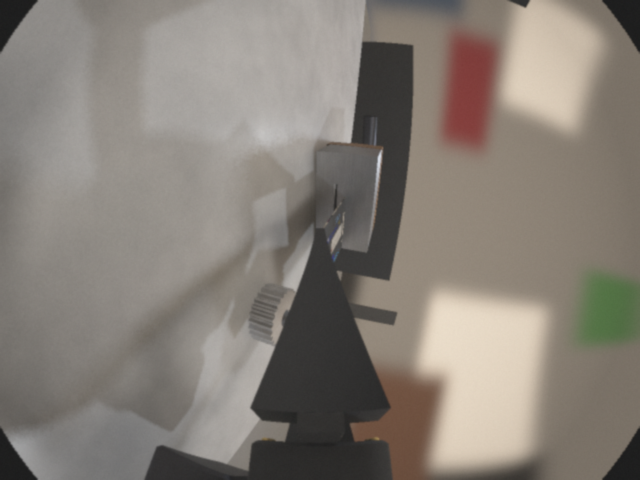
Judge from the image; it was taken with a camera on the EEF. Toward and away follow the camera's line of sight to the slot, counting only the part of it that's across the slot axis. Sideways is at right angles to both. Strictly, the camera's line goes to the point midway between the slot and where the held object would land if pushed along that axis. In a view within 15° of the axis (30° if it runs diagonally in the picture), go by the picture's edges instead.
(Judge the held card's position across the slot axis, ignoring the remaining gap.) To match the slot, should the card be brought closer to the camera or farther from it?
Closer

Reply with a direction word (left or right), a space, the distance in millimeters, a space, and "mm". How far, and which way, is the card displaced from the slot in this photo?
right 12.7 mm
